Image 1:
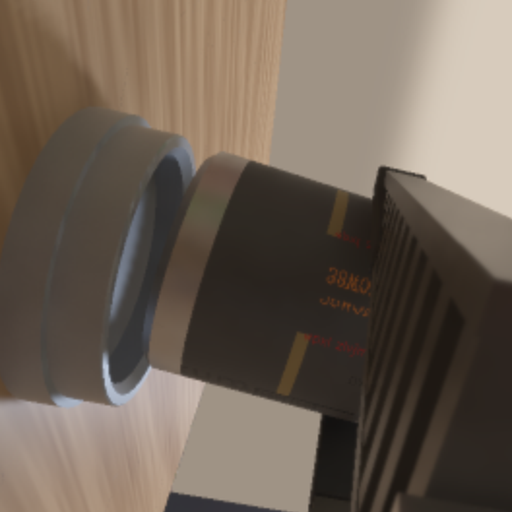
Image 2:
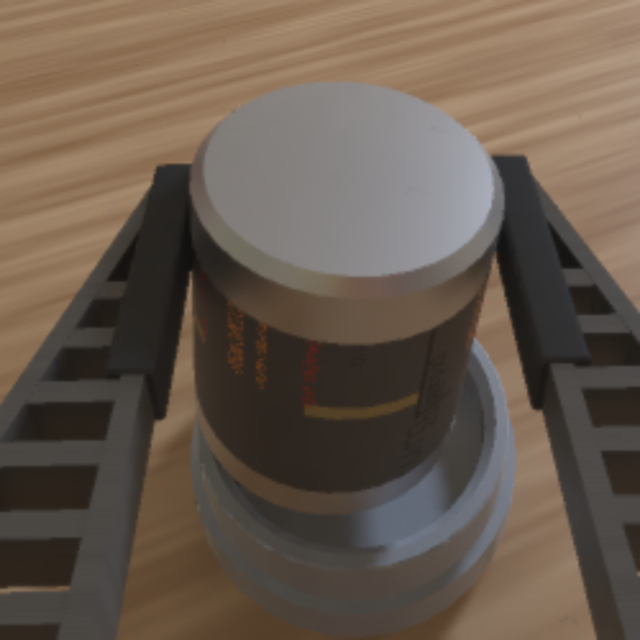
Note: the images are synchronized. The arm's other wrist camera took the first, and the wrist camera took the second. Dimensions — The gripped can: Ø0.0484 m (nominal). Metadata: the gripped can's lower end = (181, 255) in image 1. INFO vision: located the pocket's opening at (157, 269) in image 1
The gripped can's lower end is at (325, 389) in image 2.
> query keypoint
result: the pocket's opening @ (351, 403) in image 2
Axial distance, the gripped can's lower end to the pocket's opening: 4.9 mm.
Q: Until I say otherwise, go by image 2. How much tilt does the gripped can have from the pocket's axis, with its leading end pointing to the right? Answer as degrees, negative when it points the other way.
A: -6

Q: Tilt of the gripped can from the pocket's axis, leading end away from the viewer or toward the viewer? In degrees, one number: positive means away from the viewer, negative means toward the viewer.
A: 0
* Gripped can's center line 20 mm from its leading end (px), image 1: (271, 282)
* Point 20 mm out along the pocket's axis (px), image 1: (248, 288)
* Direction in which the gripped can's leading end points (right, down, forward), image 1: [-0.95, -0.29, -0.14]
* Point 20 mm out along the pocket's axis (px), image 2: (349, 334)
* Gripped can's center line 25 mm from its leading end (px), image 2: (334, 298)
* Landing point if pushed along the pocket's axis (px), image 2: (326, 406)
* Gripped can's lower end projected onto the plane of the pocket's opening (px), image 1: (158, 250)

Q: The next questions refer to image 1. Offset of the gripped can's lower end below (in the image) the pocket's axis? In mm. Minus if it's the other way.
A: -4.0

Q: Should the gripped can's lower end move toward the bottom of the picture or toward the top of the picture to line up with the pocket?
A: Down
